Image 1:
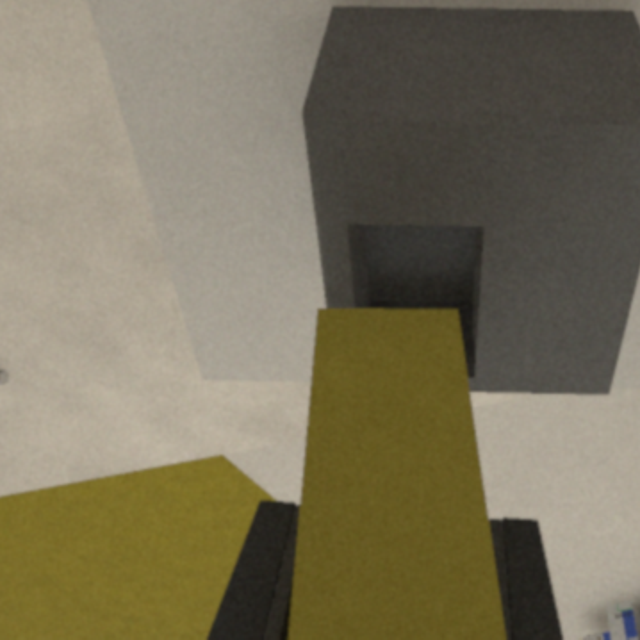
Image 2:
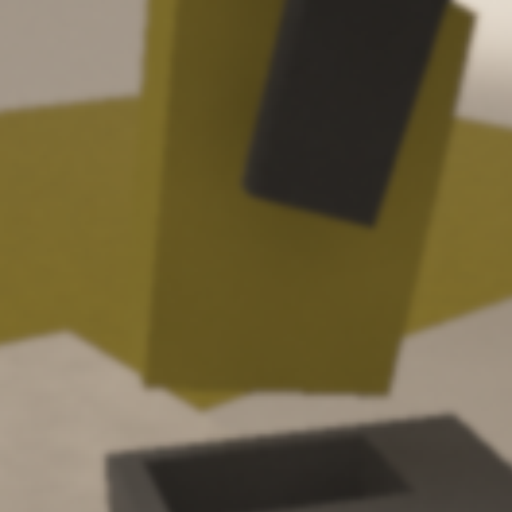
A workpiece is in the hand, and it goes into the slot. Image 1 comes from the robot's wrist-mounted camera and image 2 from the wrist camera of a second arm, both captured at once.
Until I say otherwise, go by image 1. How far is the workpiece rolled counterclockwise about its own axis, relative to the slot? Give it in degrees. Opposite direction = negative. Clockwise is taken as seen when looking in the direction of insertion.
-4
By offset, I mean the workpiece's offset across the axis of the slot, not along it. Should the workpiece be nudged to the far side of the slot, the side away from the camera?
No
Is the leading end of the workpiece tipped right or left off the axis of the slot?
Left
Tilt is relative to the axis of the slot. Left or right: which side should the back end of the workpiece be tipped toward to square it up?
Left
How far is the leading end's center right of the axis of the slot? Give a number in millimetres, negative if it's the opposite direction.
-5.3
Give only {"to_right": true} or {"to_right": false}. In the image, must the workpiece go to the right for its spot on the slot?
{"to_right": true}
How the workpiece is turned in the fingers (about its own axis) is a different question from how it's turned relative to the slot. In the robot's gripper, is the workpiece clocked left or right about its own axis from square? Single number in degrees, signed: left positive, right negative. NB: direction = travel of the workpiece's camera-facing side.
0
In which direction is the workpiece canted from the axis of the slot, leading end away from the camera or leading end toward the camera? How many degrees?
7° away
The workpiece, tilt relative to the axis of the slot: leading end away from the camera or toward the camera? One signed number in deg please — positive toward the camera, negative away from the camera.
-7
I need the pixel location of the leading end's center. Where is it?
(384, 397)
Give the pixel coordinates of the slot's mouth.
(416, 308)
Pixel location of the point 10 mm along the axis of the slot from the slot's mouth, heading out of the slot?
(414, 345)
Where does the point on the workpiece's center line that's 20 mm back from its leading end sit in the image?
(385, 486)
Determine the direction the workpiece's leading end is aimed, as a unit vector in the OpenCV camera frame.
[-0.07, -0.55, 0.83]
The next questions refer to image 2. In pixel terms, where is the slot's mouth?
(276, 476)
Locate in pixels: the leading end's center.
(255, 362)
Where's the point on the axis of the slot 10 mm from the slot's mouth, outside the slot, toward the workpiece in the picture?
(277, 427)
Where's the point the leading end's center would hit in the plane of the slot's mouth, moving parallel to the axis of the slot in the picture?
(254, 465)
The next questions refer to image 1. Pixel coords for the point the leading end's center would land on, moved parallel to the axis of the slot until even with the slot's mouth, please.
(391, 316)
